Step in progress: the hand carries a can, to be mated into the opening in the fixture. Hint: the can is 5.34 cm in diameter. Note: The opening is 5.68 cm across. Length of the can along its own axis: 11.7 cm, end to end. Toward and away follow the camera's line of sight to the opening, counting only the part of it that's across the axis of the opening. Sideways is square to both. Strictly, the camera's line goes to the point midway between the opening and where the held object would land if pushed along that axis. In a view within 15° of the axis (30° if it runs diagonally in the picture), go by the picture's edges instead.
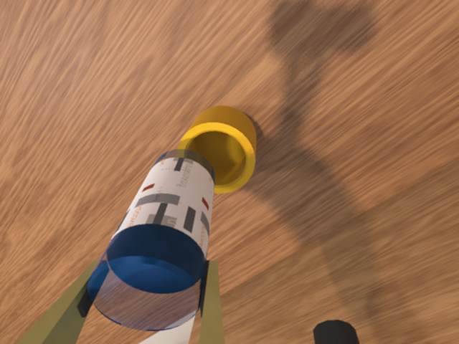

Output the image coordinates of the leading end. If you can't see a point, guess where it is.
(184, 176)

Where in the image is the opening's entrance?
(215, 160)

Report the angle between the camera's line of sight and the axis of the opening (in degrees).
28°

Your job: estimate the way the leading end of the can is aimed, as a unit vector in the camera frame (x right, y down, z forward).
[0.00, -0.49, 0.87]

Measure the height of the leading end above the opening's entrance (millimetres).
29.8 mm

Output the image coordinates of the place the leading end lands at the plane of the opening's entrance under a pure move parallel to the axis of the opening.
(192, 161)

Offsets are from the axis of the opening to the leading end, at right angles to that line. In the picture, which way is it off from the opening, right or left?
left

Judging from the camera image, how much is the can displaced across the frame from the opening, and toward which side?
19.7 mm toward the left

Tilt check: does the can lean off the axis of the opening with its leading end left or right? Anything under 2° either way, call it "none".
left

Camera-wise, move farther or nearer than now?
Nearer

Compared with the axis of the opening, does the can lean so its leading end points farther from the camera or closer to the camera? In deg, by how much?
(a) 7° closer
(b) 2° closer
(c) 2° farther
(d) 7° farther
c

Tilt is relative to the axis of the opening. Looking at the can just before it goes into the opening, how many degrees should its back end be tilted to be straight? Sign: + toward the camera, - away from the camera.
-2°
